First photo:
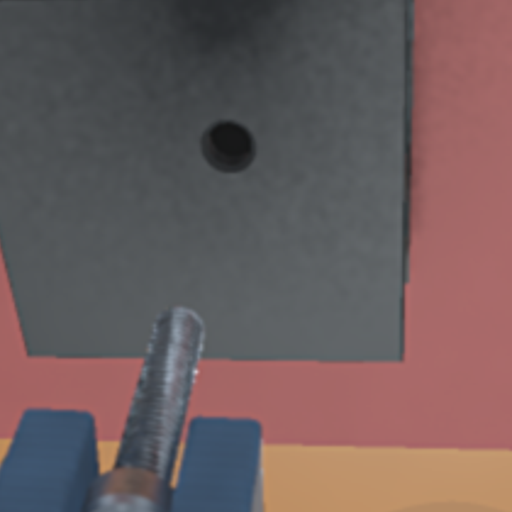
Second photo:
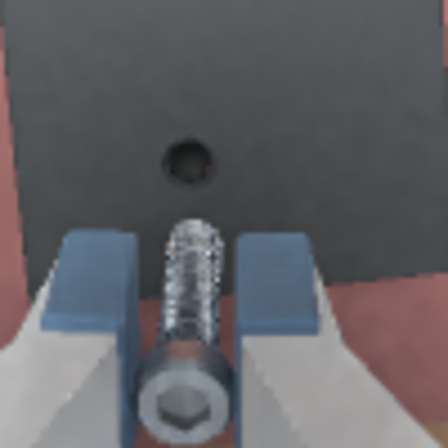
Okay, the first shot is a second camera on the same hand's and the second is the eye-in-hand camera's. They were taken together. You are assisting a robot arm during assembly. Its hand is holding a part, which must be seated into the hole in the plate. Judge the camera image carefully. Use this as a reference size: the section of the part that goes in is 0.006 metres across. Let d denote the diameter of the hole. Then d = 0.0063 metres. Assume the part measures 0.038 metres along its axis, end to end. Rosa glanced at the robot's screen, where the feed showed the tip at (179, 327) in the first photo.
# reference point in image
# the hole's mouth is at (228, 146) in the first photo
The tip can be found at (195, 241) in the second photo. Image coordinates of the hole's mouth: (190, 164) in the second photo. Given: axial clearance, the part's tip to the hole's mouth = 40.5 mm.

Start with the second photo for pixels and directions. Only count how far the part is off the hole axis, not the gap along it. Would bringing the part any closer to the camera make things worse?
Yes
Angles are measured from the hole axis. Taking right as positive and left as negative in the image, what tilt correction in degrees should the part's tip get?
-3.1°
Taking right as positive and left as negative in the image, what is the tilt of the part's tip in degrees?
3.1°
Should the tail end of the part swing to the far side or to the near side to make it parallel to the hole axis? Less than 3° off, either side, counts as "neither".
near side
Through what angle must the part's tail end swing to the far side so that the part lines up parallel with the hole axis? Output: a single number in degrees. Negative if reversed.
-3.7
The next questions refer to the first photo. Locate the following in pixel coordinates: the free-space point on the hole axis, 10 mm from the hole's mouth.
(217, 180)
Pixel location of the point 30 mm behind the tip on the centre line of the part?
(140, 483)
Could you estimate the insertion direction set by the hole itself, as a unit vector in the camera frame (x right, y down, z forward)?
[0.12, -0.70, 0.71]
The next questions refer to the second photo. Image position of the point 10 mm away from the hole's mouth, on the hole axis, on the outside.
(191, 185)
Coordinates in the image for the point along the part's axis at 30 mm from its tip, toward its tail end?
(186, 364)
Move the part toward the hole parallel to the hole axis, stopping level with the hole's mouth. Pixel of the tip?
(189, 144)
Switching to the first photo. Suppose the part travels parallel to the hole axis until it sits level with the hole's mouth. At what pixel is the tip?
(229, 166)
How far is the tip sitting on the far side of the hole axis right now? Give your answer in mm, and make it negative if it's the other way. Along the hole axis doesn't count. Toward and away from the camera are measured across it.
2.7
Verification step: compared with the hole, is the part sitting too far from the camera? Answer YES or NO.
YES
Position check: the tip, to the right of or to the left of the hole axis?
right
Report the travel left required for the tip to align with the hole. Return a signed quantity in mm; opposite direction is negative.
1.0
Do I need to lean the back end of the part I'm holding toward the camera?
No.
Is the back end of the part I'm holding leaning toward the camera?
Yes.
